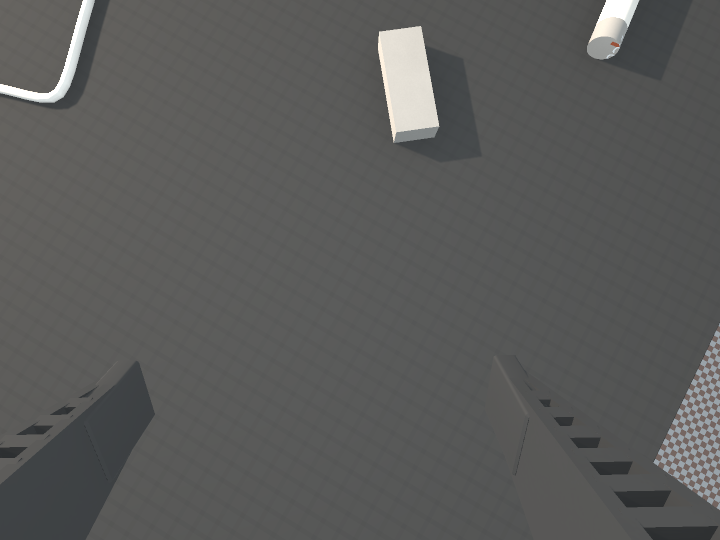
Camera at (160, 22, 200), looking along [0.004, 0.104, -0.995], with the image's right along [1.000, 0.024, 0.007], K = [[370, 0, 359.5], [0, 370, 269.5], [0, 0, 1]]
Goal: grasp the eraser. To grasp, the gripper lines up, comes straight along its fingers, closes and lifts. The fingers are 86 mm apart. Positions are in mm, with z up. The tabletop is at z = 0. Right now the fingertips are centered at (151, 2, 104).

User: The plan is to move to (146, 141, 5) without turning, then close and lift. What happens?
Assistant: A finger hits the eraser on the way in.

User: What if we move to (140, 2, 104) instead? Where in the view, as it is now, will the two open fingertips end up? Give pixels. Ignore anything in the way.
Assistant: (107, 388) and (447, 383)

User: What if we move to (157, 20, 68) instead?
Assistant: (226, 315) and (469, 312)

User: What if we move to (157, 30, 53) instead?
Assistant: (241, 289) and (457, 286)

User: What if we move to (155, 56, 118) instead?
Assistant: (154, 159) and (527, 155)

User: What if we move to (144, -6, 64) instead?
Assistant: (190, 387) and (431, 383)
